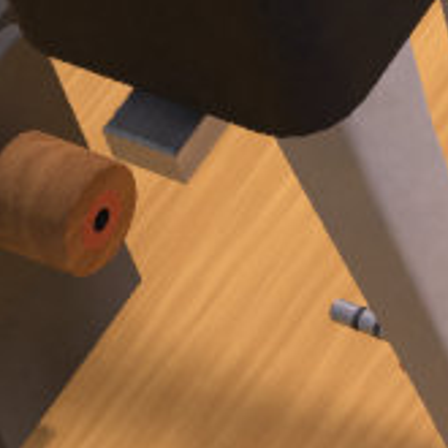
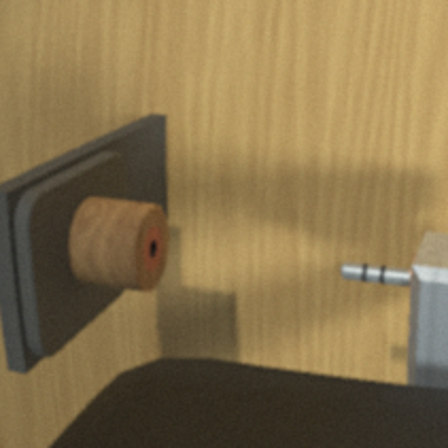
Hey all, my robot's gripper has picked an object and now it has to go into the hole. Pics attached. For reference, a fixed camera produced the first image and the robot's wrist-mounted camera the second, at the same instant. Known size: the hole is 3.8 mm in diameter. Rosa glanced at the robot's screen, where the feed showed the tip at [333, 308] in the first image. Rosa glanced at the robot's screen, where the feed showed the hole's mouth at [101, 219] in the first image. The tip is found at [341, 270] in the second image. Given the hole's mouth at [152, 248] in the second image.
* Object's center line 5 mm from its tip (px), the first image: [363, 319]
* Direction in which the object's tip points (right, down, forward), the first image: [-0.90, -0.29, 0.33]
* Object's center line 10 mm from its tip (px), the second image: [392, 275]
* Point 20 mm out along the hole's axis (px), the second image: [244, 260]
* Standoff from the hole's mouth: 39.9 mm
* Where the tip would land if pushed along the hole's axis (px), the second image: [153, 246]
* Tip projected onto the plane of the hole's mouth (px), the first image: [103, 220]
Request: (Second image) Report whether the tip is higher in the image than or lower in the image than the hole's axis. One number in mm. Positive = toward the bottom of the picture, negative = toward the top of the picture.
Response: -0.5
